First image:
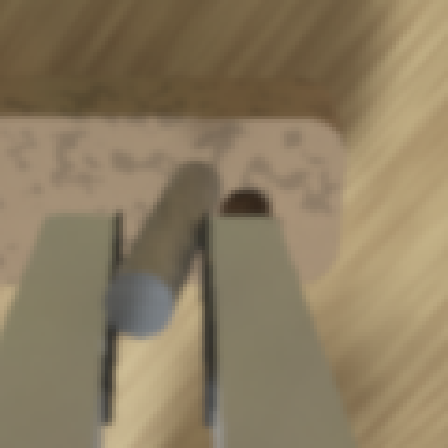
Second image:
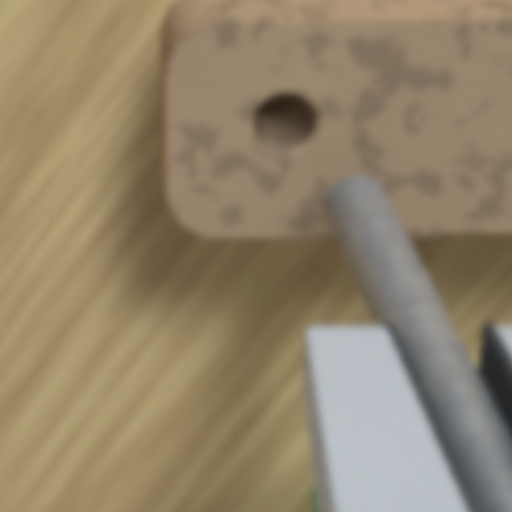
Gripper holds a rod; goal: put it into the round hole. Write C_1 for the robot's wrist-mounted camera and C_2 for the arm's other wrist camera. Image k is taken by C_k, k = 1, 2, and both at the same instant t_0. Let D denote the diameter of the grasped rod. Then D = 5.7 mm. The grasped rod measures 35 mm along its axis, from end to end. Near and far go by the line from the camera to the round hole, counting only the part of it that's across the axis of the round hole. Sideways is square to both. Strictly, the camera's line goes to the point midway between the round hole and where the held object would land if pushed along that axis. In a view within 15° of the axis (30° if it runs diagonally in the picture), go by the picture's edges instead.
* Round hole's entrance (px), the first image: (245, 212)
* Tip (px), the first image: (195, 185)
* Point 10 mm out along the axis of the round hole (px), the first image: (250, 261)
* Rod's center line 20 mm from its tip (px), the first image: (167, 244)
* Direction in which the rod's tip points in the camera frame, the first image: [0.13, -0.30, 0.94]
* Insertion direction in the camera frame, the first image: [-0.01, -0.54, 0.84]
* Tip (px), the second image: (352, 199)
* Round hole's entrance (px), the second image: (285, 124)
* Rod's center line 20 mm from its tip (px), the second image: (436, 373)
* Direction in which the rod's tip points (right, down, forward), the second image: [-0.15, -0.53, 0.83]
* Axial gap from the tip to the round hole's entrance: 3.9 mm
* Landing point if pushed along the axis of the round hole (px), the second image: (344, 178)
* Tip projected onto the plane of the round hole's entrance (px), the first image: (195, 167)
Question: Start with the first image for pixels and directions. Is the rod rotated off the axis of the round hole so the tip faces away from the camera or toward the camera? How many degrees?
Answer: 15° away
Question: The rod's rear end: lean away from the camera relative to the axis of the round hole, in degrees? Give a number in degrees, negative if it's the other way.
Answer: -15
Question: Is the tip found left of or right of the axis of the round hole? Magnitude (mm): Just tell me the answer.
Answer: 5.3 mm left
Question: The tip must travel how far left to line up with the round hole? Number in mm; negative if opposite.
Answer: -5.3
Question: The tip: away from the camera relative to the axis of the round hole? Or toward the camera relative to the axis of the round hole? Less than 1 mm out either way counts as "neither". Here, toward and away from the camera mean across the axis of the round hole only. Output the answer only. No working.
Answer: Toward
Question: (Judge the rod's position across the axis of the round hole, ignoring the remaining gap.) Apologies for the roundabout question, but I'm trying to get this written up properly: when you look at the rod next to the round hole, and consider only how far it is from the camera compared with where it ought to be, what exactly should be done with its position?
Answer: Move it farther from the camera
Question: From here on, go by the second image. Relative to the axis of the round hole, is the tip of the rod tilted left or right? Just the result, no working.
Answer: Left
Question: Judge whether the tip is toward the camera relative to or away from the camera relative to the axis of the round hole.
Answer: Away
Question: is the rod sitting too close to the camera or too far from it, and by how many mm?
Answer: too far from the camera, 7.4 mm
